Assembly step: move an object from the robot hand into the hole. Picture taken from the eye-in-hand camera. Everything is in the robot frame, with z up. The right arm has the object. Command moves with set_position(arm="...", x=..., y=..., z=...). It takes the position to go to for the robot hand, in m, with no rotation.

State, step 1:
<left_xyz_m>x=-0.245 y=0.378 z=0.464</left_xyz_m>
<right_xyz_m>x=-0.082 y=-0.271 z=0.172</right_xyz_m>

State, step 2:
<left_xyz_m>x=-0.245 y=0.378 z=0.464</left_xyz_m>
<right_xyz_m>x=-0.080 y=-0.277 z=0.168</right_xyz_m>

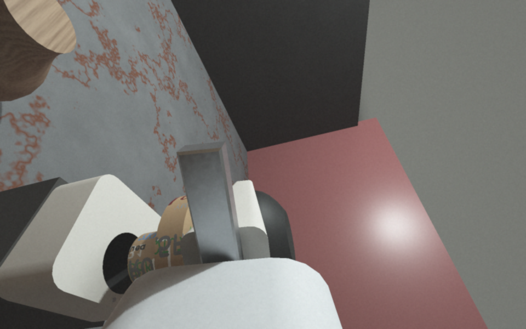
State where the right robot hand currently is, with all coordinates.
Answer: x=-0.080 y=-0.277 z=0.168
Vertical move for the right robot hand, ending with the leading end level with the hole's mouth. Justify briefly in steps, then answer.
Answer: Now at x=-0.080 y=-0.277 z=0.168
Move by x=0.000 y=0.000 z=-0.009
x: -0.080 + 0.000 = -0.080
y: -0.277 + 0.000 = -0.277
z: 0.168 - 0.009 = 0.159
Answer: set_position(arm="right", x=-0.080, y=-0.277, z=0.159)
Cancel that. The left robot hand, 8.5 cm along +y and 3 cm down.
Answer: set_position(arm="left", x=-0.245, y=0.463, z=0.434)
